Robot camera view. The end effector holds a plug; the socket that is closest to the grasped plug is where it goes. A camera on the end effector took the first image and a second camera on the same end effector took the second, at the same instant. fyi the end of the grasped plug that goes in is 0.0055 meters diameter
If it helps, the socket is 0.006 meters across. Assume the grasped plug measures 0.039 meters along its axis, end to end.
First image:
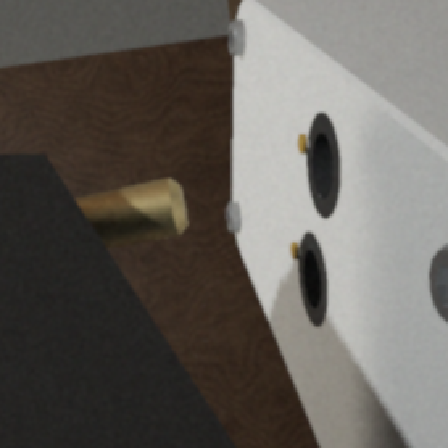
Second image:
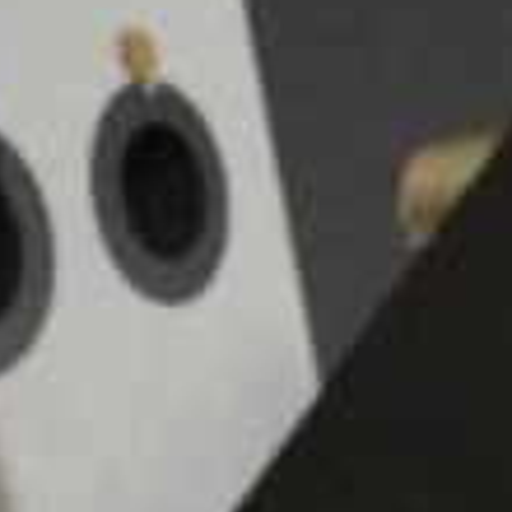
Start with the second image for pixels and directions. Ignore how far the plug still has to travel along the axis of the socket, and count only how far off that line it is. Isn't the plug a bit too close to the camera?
Yes
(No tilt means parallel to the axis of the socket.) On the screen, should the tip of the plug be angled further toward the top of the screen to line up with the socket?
Yes
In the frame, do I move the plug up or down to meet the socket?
up
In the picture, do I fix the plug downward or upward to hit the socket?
Fix it upward in the picture.
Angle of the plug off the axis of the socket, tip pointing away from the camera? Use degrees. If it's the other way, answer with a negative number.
10.1
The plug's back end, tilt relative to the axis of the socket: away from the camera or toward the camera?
toward
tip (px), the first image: [183, 205]
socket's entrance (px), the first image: [322, 166]
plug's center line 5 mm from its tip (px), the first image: [130, 215]
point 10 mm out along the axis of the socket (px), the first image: [209, 178]
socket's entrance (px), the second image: [163, 191]
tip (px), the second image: [431, 216]
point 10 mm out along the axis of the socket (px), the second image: [376, 163]
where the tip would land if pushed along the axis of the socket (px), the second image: [154, 251]
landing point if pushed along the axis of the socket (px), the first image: [329, 190]
